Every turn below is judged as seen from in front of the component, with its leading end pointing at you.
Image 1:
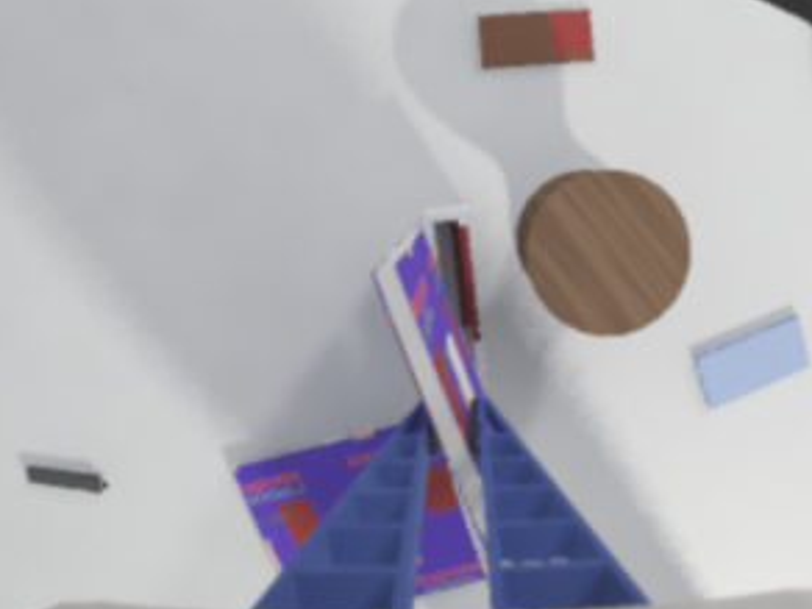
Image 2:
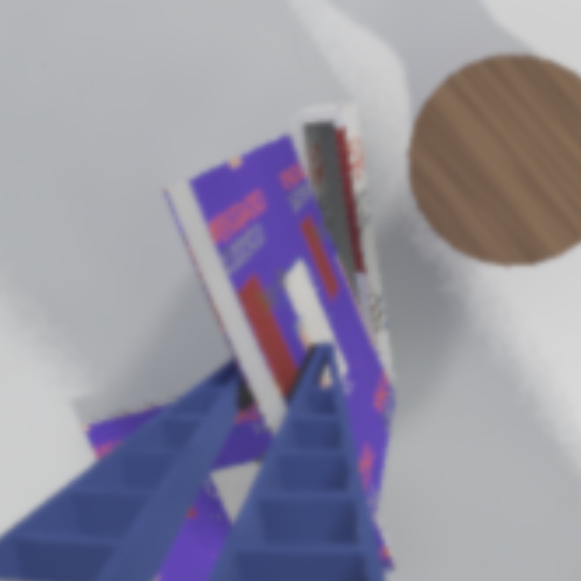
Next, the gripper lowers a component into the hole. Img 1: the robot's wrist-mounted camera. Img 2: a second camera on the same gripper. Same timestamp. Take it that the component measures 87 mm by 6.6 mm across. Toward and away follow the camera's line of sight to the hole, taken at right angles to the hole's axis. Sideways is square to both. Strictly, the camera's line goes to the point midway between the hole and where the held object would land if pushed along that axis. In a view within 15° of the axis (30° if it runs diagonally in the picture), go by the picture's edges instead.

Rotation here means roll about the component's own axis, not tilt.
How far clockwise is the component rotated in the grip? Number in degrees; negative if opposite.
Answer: +19
